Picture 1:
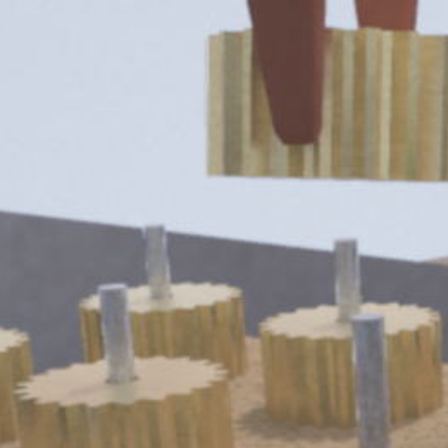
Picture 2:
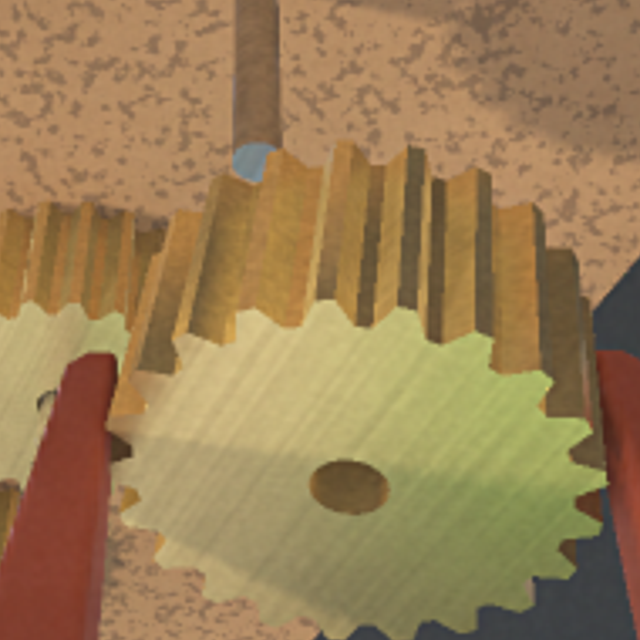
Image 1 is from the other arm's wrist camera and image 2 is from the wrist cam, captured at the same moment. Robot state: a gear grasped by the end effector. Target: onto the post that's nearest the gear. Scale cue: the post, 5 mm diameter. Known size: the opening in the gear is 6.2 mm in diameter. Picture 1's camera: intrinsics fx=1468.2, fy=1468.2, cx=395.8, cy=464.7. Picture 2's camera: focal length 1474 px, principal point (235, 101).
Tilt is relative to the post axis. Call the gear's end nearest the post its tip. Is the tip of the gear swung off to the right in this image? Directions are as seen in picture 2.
Yes.

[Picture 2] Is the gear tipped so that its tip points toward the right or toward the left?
Its tip points toward the right.

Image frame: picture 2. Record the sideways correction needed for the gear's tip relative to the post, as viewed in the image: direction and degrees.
Left, 7°

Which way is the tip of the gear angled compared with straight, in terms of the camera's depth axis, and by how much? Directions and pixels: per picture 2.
Away from the camera, 3°

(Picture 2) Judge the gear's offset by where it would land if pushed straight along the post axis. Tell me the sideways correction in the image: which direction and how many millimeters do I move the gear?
Left, 9 mm
